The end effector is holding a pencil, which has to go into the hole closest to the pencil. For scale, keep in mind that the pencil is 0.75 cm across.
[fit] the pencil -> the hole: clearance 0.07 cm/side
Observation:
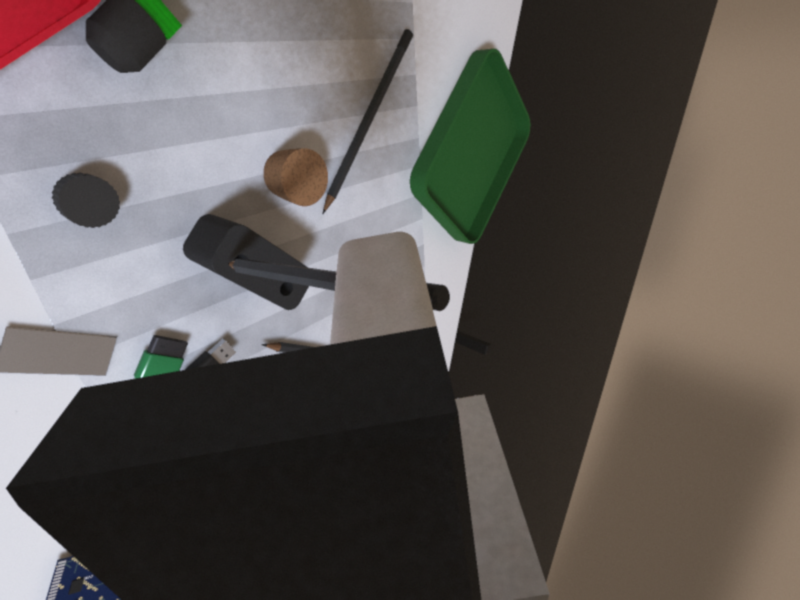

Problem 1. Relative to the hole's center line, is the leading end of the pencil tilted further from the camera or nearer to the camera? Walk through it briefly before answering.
If it were straight, the pencil would be seen about 30° from end-on
It's seen about 23° from end-on
Its tail end leans 30 - 23 = 7° nearer to the camera, so its leading end points further from the camera
Answer: further

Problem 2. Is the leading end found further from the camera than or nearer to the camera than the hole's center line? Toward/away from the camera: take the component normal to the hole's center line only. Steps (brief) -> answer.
Leading end at (228, 263), hole at (241, 262)
Gap along the axis ≈ 3.1 mm
Pushed straight in, it lands at (225, 262)
Its miss has a component of 14.1 px nearer to the camera
Scale that way ≈ 1.76 px/mm
Offset = 14.1 / 1.76 = 8.0 mm
Answer: nearer

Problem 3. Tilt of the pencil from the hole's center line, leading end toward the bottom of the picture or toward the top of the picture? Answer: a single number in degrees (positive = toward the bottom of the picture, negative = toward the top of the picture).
+7
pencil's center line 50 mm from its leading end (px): (275, 271)
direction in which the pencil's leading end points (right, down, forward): [-0.69, -0.12, 0.71]
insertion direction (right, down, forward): [-0.73, -0.28, 0.63]
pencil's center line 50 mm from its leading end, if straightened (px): (282, 289)
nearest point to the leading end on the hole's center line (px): (244, 264)
